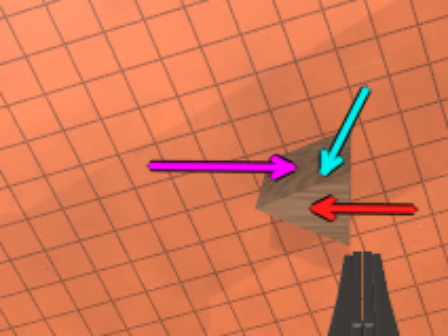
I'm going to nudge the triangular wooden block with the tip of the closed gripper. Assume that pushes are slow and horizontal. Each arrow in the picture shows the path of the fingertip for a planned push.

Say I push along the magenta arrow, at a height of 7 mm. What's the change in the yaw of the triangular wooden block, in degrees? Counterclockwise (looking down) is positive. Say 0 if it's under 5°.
0
